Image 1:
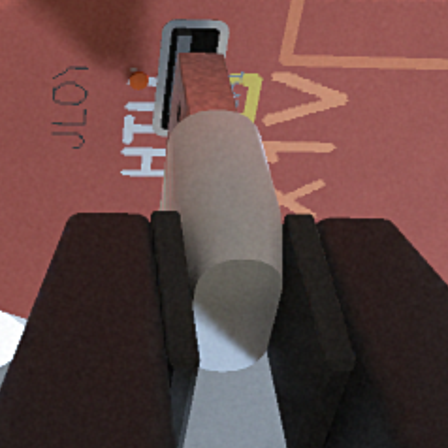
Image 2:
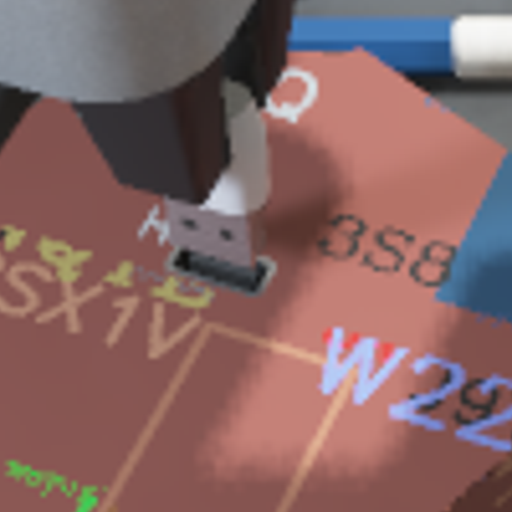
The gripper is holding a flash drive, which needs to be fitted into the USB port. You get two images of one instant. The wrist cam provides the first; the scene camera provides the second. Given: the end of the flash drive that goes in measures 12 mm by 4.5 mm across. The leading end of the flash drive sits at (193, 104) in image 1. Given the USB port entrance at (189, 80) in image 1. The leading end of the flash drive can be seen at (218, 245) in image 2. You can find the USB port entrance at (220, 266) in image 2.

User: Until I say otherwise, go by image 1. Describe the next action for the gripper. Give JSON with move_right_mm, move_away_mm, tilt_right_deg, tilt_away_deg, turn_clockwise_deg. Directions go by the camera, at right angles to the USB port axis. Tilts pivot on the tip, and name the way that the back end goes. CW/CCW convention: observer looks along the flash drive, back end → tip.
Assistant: {"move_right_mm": 0.0, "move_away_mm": 0.0, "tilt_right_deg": 0, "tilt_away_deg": 0, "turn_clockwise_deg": 0}
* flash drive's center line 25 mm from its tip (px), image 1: (225, 279)
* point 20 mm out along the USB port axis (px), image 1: (212, 204)
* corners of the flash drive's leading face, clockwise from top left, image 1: (177, 51), (224, 52), (208, 152), (165, 151)
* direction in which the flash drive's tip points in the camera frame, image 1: [0.00, -0.65, 0.76]
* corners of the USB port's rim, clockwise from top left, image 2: (186, 240), (270, 265), (255, 292), (170, 266)
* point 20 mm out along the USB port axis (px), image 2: (209, 166)
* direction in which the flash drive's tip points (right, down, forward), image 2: [0.01, 0.71, 0.71]
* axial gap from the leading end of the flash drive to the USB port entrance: 4.3 mm
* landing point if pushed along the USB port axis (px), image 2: (220, 266)
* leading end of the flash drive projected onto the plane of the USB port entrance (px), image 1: (188, 80)
